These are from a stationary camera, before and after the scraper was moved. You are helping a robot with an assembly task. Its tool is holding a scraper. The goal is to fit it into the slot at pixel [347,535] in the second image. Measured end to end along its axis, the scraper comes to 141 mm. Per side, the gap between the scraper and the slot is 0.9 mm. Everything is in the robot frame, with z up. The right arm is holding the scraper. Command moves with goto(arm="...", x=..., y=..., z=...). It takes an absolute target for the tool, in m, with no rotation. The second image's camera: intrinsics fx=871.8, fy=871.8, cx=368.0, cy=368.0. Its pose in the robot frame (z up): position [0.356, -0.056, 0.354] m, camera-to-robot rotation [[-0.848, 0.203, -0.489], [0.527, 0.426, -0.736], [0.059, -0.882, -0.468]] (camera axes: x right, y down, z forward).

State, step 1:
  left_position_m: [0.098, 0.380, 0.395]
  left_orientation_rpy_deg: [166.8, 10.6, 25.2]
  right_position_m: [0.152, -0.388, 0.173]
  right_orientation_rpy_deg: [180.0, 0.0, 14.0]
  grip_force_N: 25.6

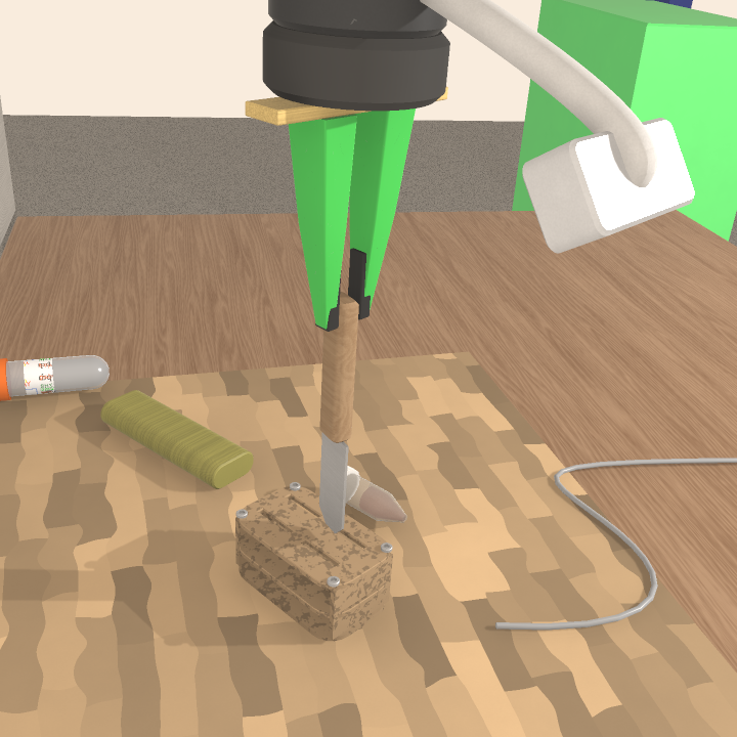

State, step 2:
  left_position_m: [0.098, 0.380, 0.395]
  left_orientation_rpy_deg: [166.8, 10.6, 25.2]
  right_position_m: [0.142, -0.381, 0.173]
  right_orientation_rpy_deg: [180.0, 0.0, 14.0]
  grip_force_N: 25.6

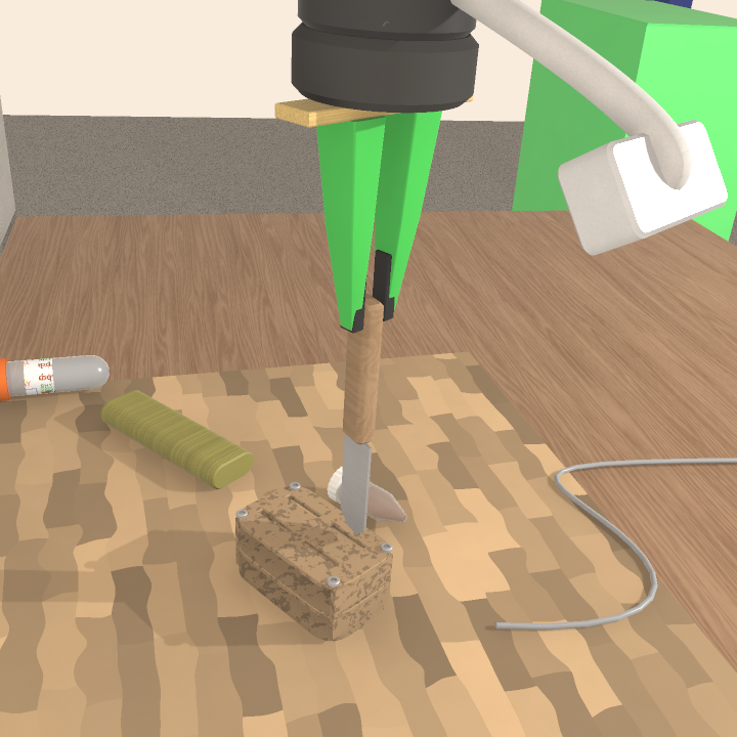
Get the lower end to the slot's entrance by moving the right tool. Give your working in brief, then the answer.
Now at [0.142, -0.381, 0.173]
Move by [0.002, -0.001, -0.005]
x: 0.142 + 0.002 = 0.144
y: -0.381 - 0.001 = -0.382
z: 0.173 - 0.005 = 0.168
Answer: goto(arm="right", x=0.144, y=-0.382, z=0.168)
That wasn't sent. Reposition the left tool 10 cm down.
goto(arm="left", x=0.098, y=0.380, z=0.295)
